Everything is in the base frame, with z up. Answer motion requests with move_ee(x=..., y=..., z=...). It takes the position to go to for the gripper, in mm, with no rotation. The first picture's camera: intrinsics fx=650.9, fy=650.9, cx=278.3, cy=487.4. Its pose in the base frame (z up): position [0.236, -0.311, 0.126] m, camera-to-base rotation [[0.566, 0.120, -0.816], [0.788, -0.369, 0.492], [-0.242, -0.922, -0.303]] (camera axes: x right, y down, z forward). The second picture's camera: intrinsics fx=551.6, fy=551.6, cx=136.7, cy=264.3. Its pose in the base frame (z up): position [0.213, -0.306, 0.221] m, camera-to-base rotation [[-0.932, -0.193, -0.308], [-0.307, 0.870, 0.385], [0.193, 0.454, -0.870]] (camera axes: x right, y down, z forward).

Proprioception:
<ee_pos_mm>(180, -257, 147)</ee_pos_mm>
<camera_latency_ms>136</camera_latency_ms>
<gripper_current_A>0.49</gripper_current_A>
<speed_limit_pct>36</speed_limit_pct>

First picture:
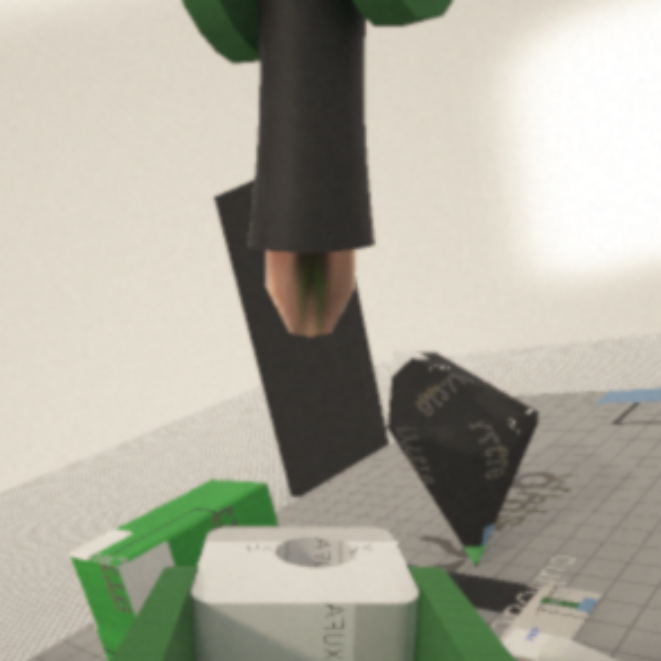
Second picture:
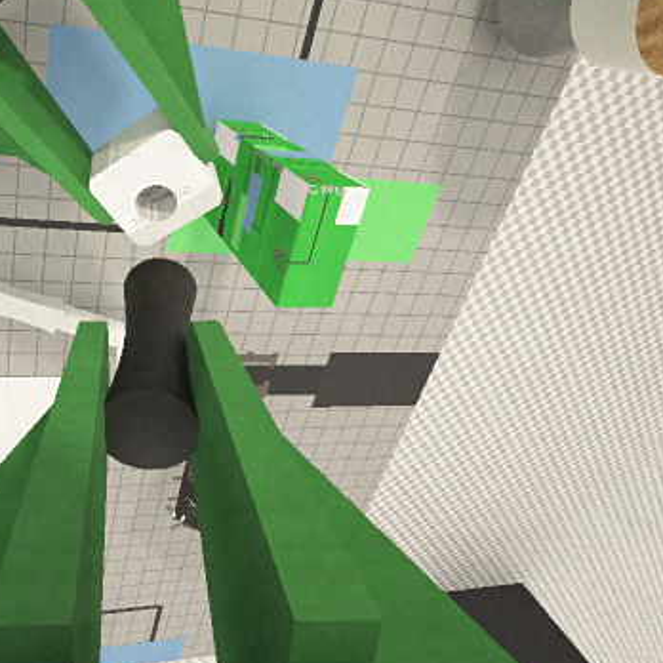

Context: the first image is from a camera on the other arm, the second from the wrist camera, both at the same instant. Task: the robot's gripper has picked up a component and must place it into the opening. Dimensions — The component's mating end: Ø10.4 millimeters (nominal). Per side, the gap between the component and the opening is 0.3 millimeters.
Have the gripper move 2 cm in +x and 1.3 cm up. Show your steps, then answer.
Now at (180, -257, 147)
Move by (20, 0, 13)
x: 180 + 20 = 200
y: -257 + 0 = -257
z: 147 + 13 = 160
Final answer: move_ee(x=200, y=-257, z=160)
